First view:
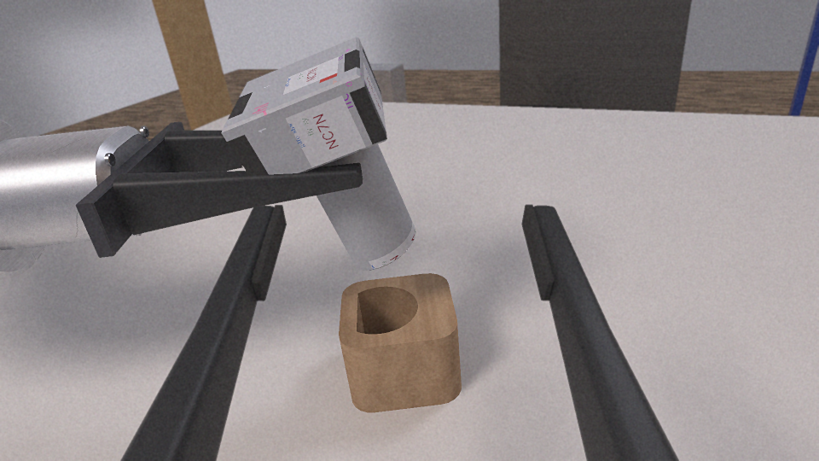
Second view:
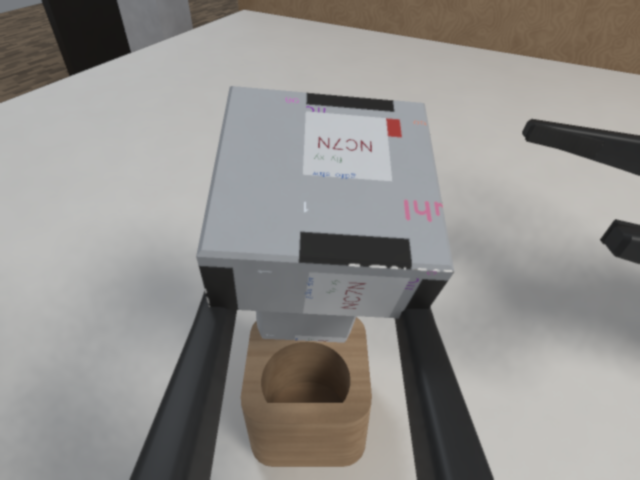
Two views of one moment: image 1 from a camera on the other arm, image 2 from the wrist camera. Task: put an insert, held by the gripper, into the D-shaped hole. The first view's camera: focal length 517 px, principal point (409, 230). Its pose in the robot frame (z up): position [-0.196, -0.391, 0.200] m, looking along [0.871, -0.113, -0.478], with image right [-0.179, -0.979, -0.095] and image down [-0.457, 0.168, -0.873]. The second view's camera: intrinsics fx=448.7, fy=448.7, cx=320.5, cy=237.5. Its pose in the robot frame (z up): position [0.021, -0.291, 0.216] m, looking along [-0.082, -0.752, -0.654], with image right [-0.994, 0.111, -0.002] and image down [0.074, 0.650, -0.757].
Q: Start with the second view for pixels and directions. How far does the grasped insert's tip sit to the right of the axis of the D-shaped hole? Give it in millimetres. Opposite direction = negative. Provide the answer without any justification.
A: 0.6
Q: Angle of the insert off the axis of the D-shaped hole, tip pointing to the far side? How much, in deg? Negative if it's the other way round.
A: 15.6
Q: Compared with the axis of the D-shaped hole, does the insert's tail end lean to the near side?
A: Yes
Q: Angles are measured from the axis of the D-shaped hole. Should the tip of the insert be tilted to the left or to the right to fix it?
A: The tip should be tilted to the right.
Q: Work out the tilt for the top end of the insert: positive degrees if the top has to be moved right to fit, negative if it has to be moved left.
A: -4.7°
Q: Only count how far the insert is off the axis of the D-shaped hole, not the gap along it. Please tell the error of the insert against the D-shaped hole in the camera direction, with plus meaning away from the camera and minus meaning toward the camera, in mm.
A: +4.4 mm
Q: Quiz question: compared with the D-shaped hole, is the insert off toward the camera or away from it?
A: Away from it
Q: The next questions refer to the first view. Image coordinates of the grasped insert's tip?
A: (379, 244)
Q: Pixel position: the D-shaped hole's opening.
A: (379, 308)
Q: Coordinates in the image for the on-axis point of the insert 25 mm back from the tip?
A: (358, 202)
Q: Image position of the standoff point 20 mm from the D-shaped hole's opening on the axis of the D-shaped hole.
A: (374, 276)
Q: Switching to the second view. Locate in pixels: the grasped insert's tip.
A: (304, 315)
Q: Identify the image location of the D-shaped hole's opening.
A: (305, 378)
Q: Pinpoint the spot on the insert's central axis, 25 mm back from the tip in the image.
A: (309, 285)
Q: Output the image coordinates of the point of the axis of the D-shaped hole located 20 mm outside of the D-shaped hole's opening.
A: (304, 351)
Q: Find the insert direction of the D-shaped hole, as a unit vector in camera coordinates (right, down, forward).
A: [0.00, 0.76, 0.65]
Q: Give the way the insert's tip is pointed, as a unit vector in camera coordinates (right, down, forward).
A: [-0.10, 0.55, 0.83]
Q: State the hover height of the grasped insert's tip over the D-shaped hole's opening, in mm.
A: 37.3 mm
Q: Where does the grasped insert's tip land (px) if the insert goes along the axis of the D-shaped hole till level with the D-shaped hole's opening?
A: (306, 369)
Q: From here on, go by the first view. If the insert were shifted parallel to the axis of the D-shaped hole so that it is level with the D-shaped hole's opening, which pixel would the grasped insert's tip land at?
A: (388, 308)
